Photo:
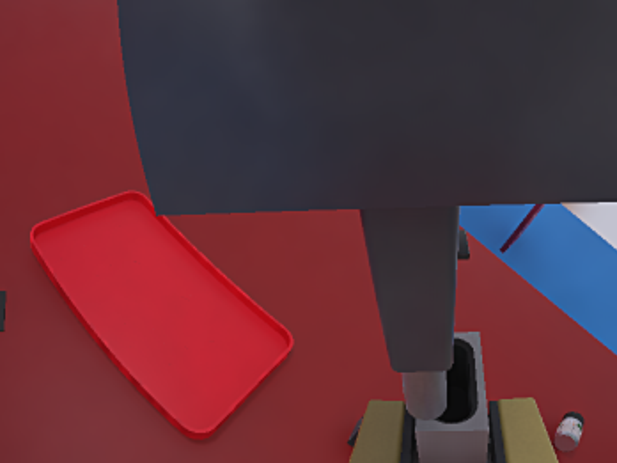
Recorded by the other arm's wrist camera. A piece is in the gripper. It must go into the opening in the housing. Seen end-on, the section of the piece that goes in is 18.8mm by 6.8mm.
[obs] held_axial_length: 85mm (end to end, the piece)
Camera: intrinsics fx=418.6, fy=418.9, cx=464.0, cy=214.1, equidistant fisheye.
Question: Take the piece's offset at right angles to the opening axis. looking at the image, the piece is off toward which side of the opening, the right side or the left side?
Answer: the left side

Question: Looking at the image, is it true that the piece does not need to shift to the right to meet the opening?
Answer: No

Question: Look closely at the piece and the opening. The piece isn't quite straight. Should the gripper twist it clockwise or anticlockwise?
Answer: clockwise

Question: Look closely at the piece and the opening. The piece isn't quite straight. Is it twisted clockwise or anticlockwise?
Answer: anticlockwise

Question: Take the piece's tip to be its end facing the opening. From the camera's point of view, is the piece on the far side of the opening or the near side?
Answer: The near side

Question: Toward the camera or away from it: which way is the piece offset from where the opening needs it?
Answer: Toward

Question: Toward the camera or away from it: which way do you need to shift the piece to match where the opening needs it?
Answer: Away
